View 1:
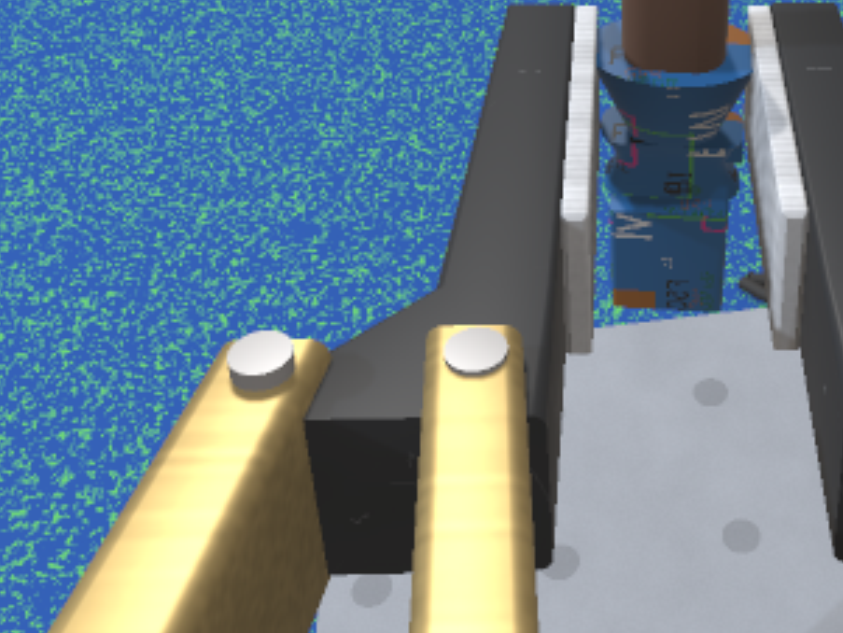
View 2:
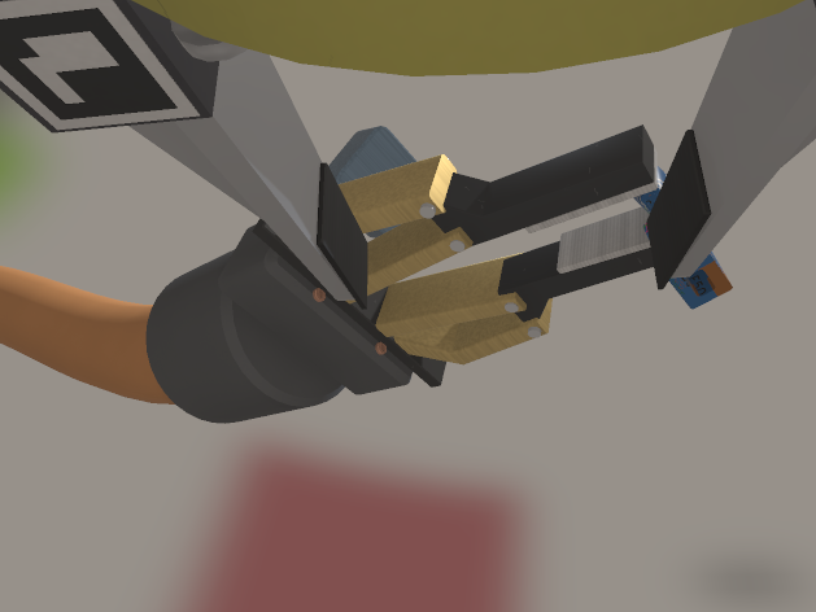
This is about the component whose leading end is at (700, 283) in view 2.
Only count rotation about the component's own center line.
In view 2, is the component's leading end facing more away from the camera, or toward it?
toward

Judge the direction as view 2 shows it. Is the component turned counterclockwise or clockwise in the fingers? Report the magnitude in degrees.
5 degrees counterclockwise

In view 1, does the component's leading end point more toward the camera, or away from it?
away
